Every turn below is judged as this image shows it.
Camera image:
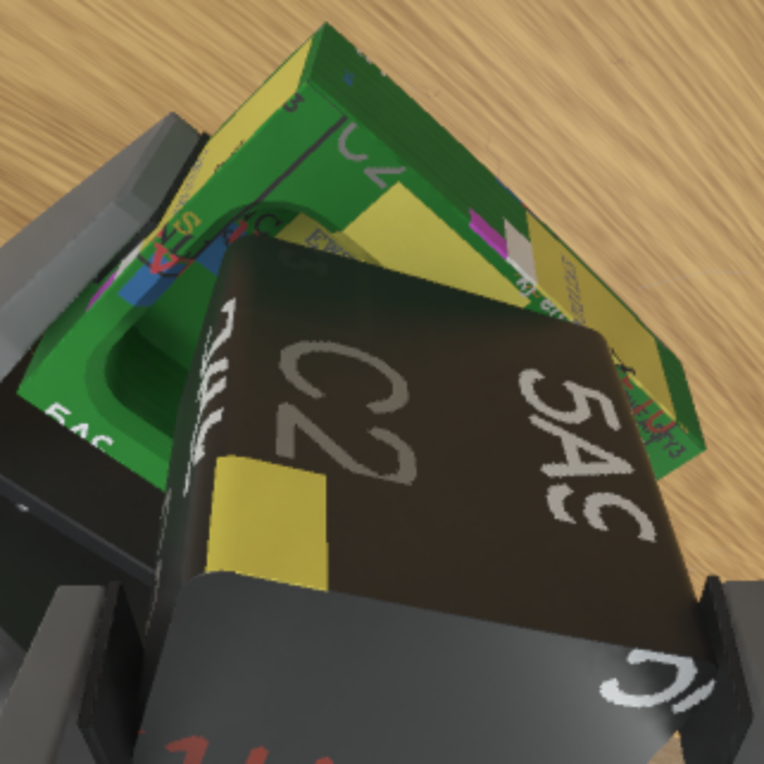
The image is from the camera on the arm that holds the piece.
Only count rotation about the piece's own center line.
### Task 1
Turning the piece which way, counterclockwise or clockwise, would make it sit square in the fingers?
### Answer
Counterclockwise
